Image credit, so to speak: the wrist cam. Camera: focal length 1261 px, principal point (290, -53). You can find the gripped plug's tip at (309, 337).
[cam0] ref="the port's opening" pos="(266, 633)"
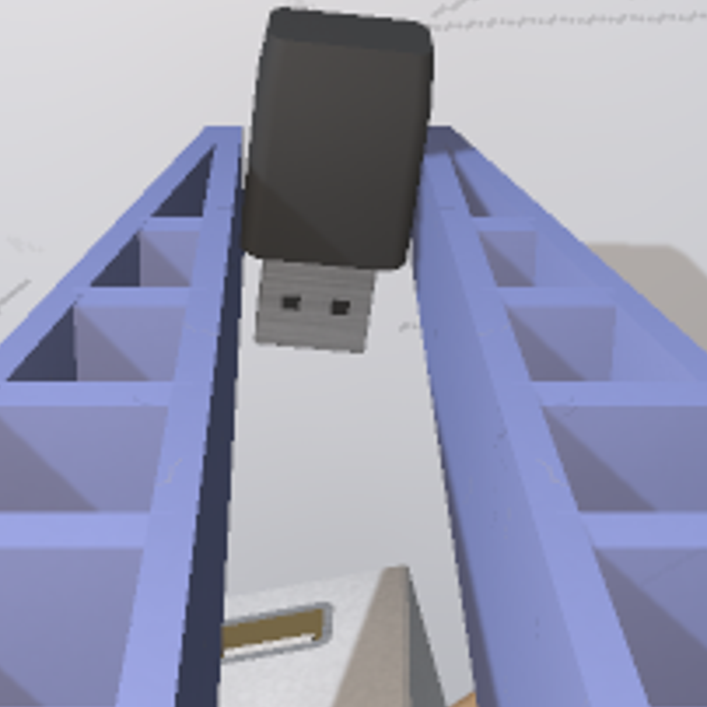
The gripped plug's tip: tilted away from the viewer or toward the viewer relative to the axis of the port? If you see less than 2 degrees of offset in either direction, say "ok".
away

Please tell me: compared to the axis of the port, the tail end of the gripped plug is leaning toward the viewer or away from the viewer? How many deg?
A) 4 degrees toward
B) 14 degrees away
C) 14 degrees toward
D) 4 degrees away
C

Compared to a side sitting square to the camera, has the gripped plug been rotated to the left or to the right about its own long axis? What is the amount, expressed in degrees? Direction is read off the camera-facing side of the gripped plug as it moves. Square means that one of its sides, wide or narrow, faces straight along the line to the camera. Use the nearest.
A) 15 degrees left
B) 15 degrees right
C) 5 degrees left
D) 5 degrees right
D

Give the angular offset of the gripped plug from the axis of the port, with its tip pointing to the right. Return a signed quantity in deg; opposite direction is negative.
-19

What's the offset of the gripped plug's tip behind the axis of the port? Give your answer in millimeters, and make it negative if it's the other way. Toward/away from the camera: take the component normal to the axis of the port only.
8.6

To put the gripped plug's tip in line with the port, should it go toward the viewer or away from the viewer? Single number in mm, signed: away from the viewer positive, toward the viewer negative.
-8.6

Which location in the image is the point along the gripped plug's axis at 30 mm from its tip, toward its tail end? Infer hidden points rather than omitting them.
(342, 89)

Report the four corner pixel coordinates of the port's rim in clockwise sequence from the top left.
(213, 628), (324, 607), (321, 639), (207, 660)

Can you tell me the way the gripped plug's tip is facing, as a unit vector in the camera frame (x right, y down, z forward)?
[-0.11, 0.94, 0.32]

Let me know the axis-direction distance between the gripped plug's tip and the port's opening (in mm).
25.7 mm

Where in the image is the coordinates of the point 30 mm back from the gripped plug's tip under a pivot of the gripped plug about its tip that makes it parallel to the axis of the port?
(236, 80)
